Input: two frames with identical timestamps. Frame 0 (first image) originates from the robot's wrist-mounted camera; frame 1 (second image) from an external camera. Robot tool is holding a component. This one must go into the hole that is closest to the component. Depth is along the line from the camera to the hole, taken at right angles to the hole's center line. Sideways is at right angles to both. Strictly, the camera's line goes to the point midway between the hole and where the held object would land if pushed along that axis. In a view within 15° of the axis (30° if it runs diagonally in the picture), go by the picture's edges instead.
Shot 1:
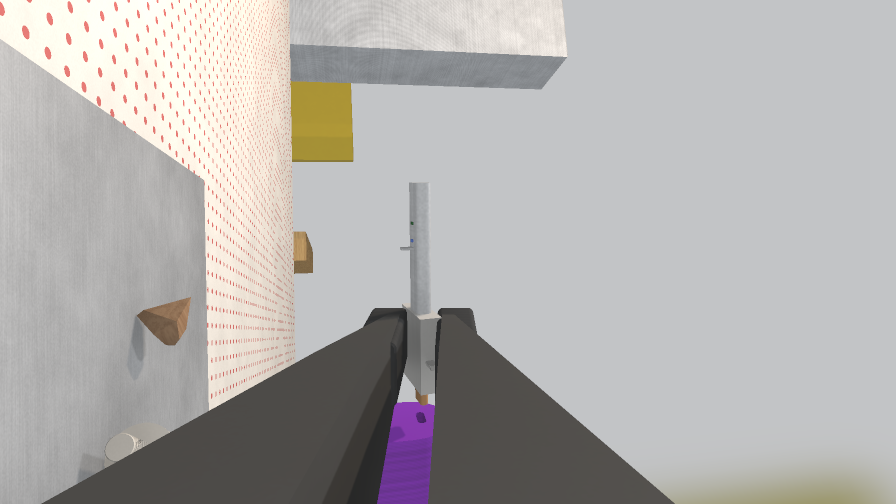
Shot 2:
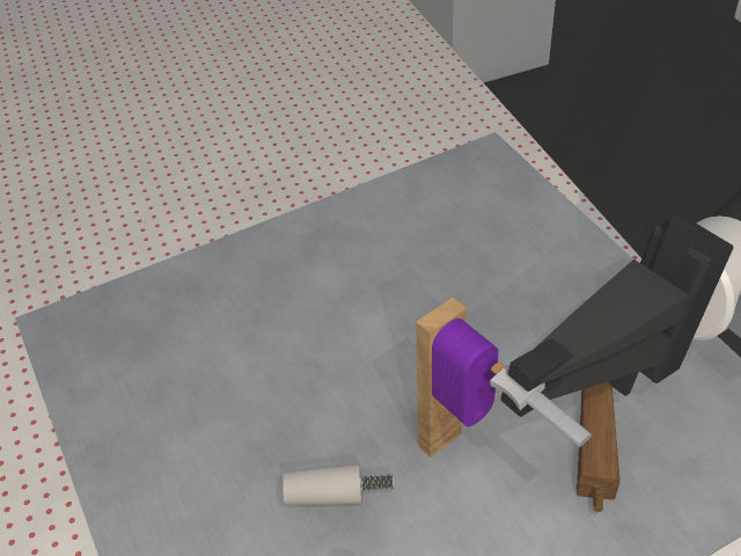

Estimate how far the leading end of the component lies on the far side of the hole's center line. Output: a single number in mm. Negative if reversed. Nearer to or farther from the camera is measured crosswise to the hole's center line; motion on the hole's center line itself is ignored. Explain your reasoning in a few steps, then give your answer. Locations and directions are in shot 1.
Shot 1: leading end at (421, 400), hole at (420, 417)
Shot 2: leading end at (495, 365), hole at (481, 361)
Let g be the gap along the axis, d the offset away from shot 1's camera, and s the offset to the right in shot 1
s ≈ 0.3 mm
In shot 1 it looks 4.6 mm out along the axis: 0.9 g + 0.44 d = 4.6
In shot 2 it looks -2.6 mm across the axis (down is positive): 0.78 d - 0.63 s = -2.6
Solving: g = 6.6 mm, d = -3.1 mm
=> -3.1

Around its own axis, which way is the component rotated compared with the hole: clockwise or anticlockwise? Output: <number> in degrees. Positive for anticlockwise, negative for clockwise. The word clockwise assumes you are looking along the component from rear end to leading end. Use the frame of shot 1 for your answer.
+9

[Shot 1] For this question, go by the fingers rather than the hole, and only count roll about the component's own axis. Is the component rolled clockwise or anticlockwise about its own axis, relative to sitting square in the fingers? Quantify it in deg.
anticlockwise, 20 degrees

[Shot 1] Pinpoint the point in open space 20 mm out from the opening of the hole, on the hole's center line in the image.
(420, 352)

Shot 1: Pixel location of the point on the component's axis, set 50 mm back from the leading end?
(420, 228)

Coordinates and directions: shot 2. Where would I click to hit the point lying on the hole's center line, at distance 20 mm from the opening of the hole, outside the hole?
(508, 383)

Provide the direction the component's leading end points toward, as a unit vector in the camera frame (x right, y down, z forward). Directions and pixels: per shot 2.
[-0.63, -0.53, 0.56]

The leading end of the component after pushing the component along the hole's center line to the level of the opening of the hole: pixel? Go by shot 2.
(486, 358)

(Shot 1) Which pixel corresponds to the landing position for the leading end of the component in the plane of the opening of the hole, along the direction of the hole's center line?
(421, 422)
